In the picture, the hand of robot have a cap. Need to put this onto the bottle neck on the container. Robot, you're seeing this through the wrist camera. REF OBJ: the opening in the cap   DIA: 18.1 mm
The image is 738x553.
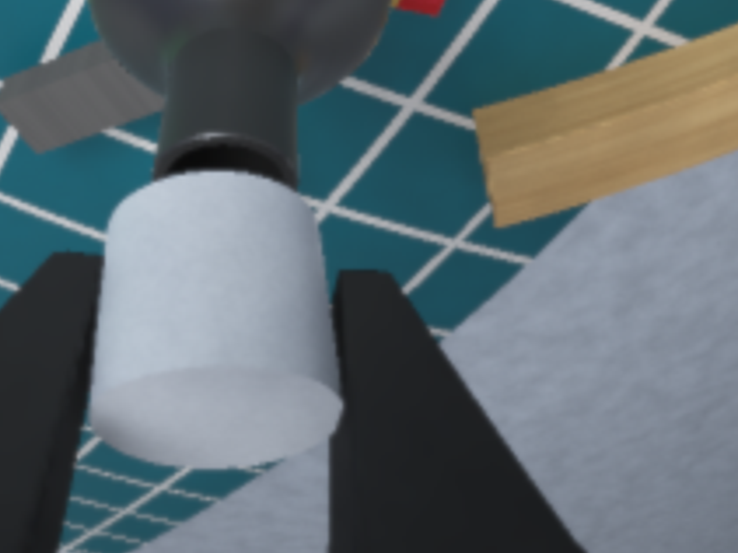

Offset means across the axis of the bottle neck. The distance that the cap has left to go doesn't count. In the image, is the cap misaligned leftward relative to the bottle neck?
Yes

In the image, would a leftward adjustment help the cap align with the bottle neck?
No

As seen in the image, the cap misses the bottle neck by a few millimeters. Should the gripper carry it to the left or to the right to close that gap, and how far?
To the right, 1 mm

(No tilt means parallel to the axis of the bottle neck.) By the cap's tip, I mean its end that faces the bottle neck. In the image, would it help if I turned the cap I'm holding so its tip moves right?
Yes
